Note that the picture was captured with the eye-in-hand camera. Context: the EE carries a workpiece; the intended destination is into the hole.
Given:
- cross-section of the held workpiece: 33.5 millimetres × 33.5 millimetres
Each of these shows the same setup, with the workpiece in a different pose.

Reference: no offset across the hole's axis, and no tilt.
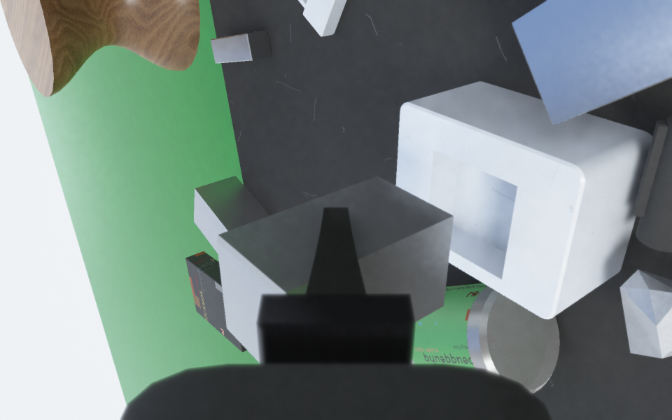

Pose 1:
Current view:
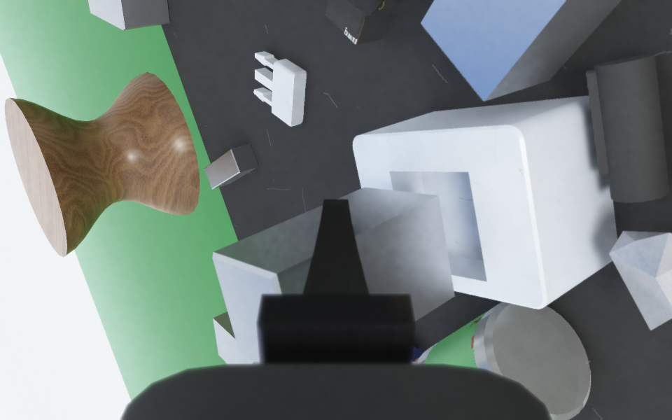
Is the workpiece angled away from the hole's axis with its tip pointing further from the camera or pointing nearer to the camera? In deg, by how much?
0 degrees
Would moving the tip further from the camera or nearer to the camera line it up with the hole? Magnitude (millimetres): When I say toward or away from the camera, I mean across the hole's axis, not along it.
2.1 mm nearer
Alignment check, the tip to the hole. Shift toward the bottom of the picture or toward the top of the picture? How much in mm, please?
0.8 mm up
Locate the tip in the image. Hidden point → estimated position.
x=410, y=238
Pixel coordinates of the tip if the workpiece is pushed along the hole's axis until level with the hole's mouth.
x=432, y=227

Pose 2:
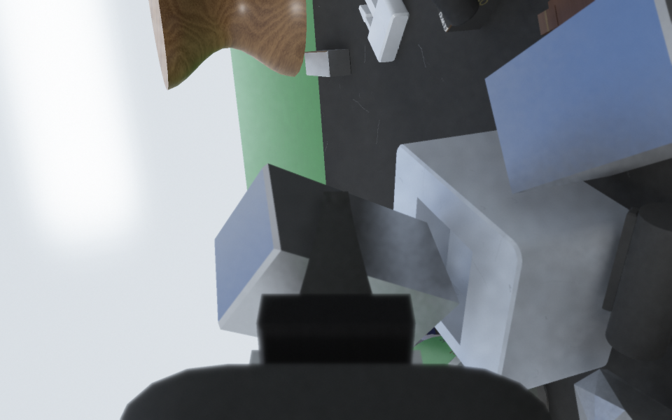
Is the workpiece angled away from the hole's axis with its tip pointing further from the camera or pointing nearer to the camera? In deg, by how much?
19 degrees further
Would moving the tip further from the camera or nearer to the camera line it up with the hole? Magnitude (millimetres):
2.0 mm further
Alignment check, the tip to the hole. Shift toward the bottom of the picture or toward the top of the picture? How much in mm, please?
6.1 mm up
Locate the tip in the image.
x=412, y=293
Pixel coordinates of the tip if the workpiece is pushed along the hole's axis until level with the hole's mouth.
x=445, y=286

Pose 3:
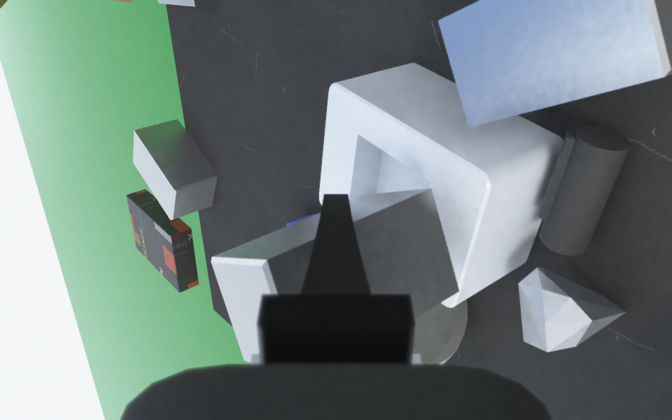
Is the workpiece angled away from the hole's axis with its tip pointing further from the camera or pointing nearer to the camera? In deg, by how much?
0 degrees
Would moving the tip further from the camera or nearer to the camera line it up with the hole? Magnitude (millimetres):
15.1 mm further
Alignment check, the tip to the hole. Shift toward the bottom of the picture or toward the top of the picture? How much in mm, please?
15.9 mm up
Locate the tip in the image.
x=411, y=239
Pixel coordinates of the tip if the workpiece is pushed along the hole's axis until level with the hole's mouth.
x=429, y=230

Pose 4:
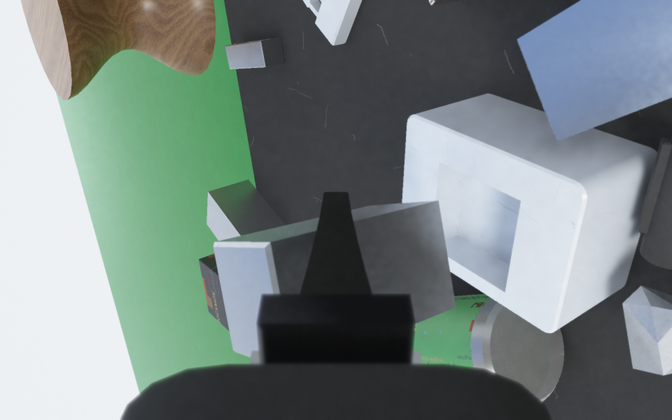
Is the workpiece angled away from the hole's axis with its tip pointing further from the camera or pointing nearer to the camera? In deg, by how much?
5 degrees further
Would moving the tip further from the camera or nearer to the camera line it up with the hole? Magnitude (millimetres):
0.0 mm
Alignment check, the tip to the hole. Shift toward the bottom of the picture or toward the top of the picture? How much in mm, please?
0.0 mm
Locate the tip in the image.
x=412, y=252
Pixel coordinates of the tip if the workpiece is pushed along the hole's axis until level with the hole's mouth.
x=471, y=226
